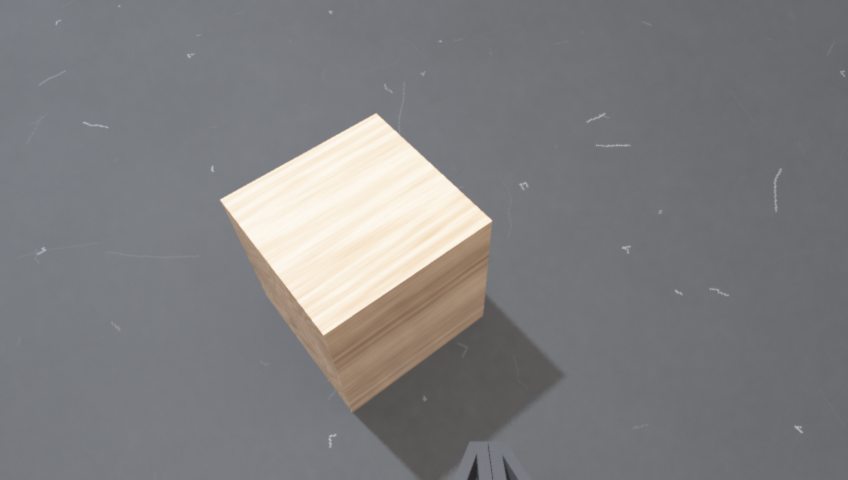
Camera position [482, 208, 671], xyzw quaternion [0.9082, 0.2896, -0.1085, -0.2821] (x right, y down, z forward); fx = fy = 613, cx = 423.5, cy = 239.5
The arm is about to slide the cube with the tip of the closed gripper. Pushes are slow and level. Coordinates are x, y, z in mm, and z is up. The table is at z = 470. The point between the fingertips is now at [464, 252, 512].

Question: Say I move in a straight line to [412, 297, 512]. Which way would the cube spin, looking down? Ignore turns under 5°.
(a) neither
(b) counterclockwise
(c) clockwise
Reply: b

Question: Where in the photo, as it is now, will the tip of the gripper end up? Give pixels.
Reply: [428, 237]

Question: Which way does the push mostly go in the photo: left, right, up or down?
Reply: up

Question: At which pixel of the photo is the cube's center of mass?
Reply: [364, 263]

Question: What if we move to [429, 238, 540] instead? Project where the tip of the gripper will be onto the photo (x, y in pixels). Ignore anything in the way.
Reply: [330, 375]
